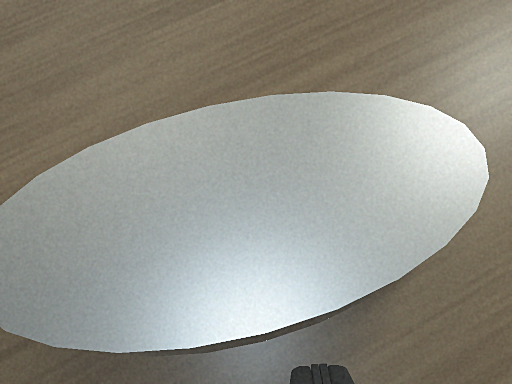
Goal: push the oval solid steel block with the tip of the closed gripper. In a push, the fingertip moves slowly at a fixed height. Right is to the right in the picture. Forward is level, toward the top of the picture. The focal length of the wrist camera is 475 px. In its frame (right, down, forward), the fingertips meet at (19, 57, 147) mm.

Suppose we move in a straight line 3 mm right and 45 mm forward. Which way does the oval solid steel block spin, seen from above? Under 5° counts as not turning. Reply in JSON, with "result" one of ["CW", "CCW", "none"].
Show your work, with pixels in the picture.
The push goes from (318, 375) to (321, 234).
In the picture, it goes mostly up.
The center of mass is at (238, 228). Projected to the push's height, it's at (239, 232).
The push's line passes right of the center of mass.
Pushing up, right of the center of mass, turns it counterclockwise.
Answer: {"result": "CCW"}

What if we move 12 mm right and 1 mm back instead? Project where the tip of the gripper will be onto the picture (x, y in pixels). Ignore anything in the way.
(358, 377)

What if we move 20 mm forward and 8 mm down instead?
(313, 311)
